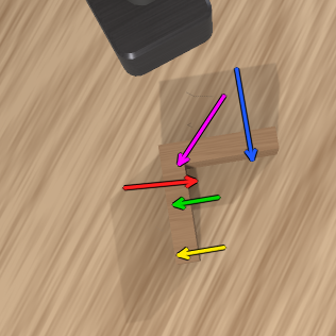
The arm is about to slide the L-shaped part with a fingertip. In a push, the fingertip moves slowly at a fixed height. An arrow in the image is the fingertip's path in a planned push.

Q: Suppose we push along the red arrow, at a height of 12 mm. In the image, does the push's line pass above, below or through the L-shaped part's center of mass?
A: Through it

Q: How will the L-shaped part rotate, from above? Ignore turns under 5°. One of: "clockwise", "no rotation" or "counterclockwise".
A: no rotation
